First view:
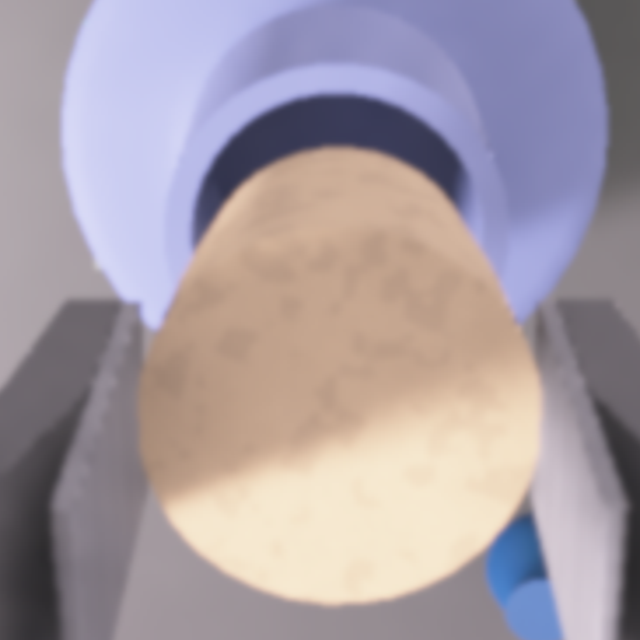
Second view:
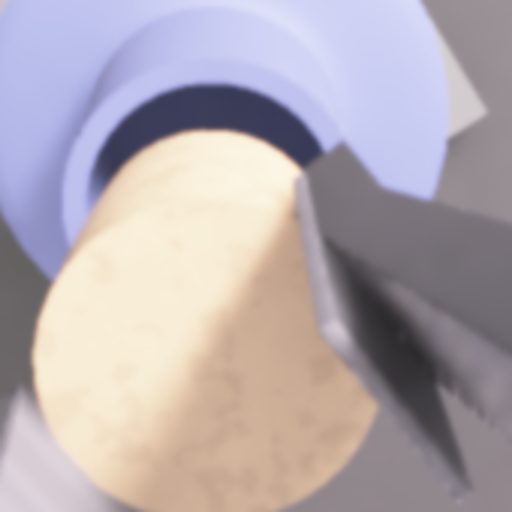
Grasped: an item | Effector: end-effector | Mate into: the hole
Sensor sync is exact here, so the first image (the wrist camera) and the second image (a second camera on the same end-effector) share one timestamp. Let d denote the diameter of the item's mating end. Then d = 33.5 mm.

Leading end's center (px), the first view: (339, 282)
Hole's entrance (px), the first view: (336, 237)
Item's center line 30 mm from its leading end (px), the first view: (339, 382)
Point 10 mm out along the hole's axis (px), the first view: (337, 262)
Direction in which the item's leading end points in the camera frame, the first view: [0.00, -0.37, 0.93]
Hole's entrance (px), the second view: (211, 207)
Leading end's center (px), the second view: (210, 247)
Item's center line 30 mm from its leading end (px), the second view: (209, 332)
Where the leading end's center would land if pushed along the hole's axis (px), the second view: (210, 207)
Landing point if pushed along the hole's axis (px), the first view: (338, 237)
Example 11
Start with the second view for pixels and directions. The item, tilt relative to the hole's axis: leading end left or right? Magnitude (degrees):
0 degrees
